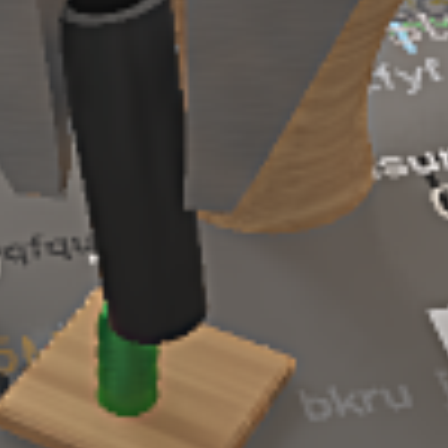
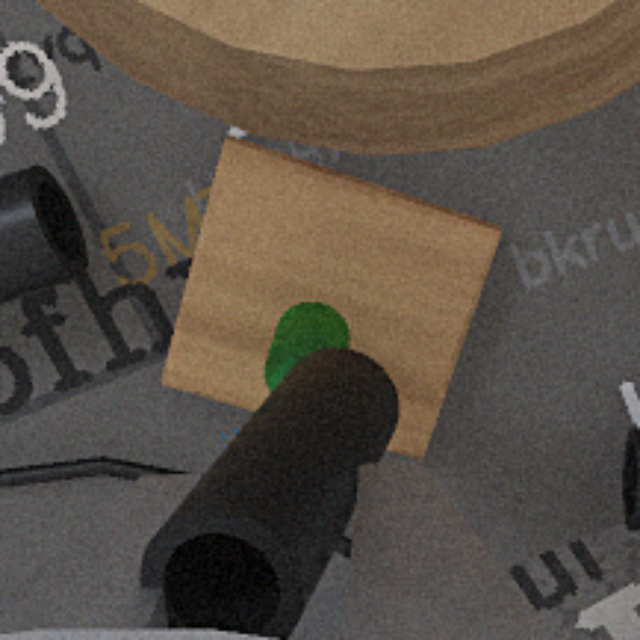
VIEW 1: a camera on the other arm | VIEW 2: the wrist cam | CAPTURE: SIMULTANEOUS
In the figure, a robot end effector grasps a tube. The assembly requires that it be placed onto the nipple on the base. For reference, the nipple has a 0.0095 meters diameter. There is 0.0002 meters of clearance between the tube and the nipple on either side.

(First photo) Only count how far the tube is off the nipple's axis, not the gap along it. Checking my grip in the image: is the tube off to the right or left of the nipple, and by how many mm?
Right, 4.1 mm
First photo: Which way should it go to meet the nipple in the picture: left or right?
Left
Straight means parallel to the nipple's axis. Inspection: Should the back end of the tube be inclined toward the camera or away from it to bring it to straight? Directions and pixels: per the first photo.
The back end should be inclined 4.0° toward the camera.
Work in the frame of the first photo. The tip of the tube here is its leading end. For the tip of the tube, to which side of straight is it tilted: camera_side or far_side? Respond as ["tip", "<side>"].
["tip", "camera_side"]
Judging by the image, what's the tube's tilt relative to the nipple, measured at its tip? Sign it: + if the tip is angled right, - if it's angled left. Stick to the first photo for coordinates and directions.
8.2°
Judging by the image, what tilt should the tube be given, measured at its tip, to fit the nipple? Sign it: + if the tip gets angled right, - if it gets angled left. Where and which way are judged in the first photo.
-8.2°
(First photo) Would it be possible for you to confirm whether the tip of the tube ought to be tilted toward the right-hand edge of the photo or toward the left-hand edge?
It ought to be tilted toward the left-hand edge.
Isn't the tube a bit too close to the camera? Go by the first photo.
Yes
